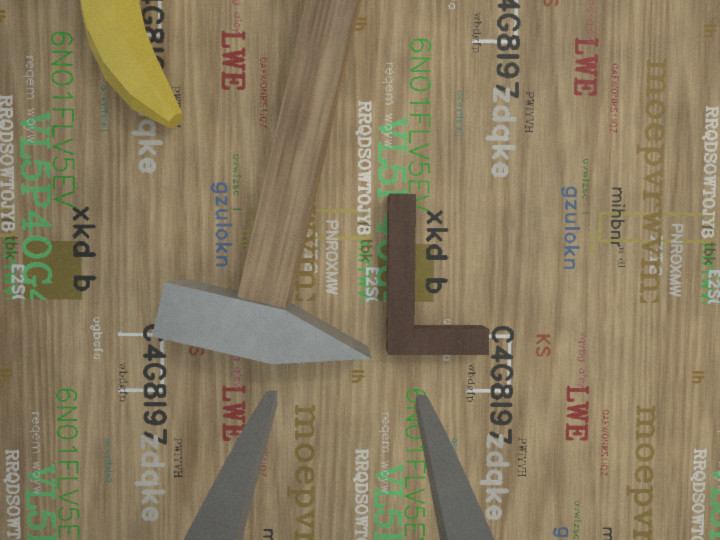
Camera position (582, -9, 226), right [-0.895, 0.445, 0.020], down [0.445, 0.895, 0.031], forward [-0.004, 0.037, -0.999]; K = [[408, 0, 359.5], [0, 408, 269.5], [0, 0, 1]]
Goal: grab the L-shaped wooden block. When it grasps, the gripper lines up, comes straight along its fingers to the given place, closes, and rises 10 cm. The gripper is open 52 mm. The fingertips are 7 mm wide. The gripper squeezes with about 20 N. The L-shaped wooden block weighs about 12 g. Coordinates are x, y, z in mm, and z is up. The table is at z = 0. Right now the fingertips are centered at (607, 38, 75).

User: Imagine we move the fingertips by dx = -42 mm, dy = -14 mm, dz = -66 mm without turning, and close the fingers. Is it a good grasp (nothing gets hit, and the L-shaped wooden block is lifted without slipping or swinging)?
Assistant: Yes
